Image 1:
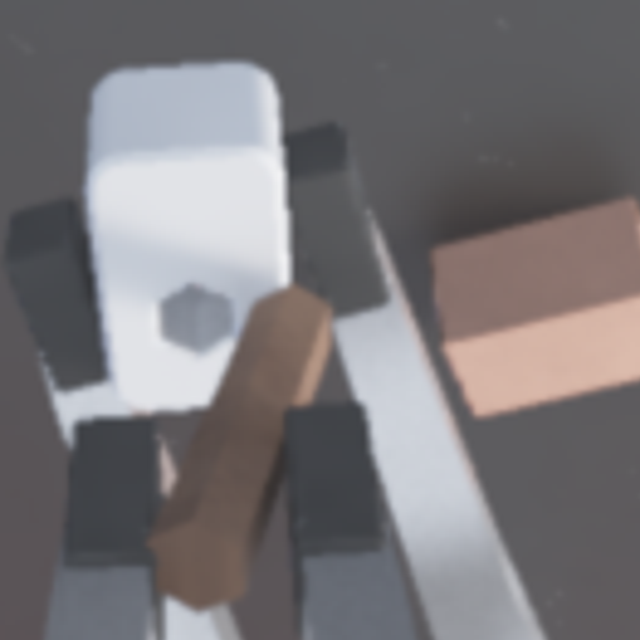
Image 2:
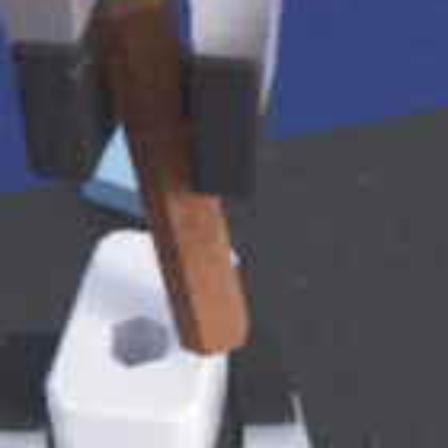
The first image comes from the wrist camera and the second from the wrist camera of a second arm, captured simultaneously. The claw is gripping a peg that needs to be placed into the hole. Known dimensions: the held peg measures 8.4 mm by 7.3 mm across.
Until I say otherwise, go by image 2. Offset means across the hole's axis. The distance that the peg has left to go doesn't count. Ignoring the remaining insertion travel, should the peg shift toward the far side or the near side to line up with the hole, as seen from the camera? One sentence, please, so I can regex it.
It should shift toward the far side.
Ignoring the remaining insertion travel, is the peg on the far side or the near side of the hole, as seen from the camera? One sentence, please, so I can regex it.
It is on the near side.
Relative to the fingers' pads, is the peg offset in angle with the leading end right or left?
right
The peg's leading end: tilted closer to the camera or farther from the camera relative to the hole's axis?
closer
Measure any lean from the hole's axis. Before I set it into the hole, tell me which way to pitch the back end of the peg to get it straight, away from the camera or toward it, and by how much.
Toward the camera by 13.6°
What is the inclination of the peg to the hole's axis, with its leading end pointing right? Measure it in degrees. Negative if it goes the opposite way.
10.0
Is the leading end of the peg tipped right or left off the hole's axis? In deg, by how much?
right, 10.0°
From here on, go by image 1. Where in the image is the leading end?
[292, 322]
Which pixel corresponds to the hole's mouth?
[195, 321]
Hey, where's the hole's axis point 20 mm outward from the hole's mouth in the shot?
[197, 460]
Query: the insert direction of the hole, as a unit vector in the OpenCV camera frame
[-0.04, -0.54, 0.84]
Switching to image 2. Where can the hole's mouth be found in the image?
[136, 339]
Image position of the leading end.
[214, 337]
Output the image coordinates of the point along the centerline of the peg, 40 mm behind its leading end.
[132, 12]
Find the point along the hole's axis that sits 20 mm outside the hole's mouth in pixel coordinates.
[125, 210]
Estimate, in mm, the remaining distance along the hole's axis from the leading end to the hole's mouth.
1.6 mm
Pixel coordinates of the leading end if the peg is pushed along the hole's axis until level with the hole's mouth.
[215, 346]
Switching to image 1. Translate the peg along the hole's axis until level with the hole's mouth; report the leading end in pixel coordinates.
[291, 312]
